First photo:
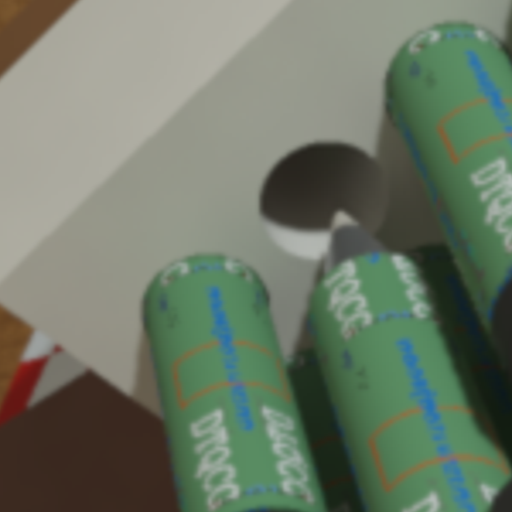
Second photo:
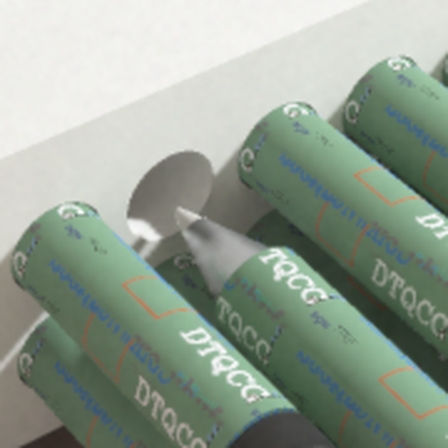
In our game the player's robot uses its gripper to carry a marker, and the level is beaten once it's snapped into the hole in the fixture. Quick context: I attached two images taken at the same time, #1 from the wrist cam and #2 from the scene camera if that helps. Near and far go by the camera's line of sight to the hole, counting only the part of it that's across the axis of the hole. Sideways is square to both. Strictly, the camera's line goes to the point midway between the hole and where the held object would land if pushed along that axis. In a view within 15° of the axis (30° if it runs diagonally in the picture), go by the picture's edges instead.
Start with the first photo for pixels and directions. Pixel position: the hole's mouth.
(324, 201)
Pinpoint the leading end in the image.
(340, 217)
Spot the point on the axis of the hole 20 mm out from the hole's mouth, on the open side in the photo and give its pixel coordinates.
(349, 272)
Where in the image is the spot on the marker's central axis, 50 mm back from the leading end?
(413, 421)
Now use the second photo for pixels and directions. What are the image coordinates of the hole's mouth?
(170, 195)
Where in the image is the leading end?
(177, 211)
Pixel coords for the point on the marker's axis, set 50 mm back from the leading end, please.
(348, 378)
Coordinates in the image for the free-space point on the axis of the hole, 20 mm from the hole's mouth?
(236, 256)
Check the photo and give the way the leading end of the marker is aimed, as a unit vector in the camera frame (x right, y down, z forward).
[-0.51, -0.51, 0.69]
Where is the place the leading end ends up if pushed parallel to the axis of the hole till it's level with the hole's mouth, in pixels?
(171, 206)
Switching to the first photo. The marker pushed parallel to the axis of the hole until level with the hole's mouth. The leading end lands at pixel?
(338, 211)
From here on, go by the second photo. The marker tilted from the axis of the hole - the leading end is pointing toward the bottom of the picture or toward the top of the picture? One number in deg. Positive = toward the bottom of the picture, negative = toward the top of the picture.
-1
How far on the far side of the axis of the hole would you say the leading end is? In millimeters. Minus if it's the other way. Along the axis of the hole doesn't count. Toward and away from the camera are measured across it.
2.4
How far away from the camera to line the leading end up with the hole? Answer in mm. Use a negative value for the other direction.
-2.4
